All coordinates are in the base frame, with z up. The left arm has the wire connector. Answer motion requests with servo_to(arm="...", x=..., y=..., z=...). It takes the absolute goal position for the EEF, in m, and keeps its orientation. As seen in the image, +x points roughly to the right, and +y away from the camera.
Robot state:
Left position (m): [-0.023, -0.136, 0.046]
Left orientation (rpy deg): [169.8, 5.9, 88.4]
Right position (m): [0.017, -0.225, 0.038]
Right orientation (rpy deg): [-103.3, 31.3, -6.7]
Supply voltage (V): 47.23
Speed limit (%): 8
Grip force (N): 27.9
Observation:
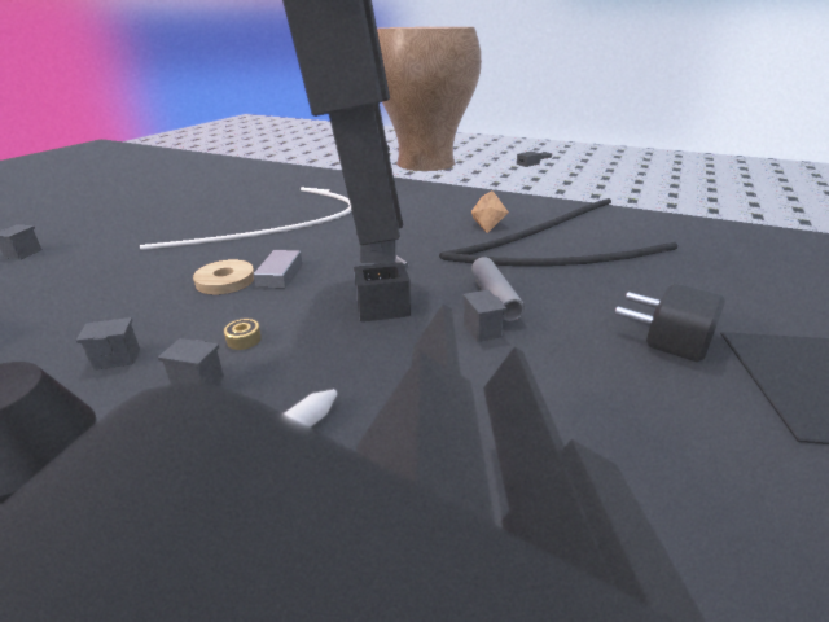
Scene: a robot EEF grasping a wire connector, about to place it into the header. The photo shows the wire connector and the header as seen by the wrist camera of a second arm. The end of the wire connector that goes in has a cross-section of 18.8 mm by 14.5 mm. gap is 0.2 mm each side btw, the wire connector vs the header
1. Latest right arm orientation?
[-103.3, 31.3, -6.7]
